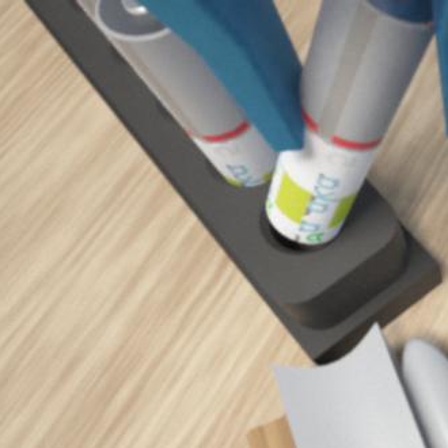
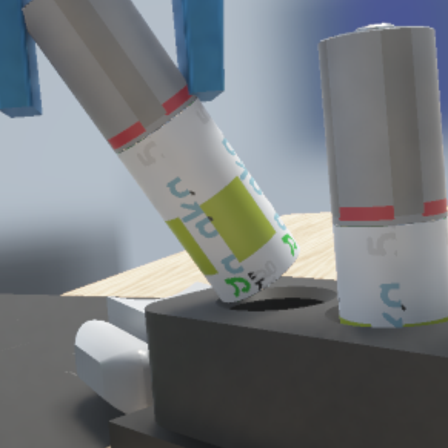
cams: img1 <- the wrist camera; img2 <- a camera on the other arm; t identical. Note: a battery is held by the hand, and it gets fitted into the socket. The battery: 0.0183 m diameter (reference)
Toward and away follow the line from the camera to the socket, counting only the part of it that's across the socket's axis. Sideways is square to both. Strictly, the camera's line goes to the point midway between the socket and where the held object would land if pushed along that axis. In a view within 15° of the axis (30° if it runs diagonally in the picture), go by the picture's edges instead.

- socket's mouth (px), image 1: (303, 216)
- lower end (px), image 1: (305, 214)
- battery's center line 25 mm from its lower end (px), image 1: (329, 149)
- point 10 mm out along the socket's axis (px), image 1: (289, 195)
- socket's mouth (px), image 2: (275, 297)
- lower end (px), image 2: (260, 273)
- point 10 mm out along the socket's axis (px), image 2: (271, 246)
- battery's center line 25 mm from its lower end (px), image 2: (187, 169)
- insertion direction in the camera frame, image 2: [0.09, 0.99, 0.06]
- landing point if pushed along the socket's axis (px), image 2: (262, 297)
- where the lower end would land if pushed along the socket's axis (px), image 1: (310, 223)

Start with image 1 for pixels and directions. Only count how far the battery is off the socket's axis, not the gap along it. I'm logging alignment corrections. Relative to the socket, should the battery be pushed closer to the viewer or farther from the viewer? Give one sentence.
It should be pushed farther from the viewer.

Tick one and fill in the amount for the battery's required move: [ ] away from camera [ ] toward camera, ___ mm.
Away from camera, 3 mm

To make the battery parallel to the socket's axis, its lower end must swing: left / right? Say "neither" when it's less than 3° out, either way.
right

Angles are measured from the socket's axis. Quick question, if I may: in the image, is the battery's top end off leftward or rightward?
It is off 29.0° rightward.

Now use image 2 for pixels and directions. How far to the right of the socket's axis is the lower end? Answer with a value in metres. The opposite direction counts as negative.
-0.002

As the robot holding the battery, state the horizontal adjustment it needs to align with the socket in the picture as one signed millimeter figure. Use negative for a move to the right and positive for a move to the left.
-2 mm

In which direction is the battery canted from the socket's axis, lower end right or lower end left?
right

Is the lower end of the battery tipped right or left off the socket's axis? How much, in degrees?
28.5° right
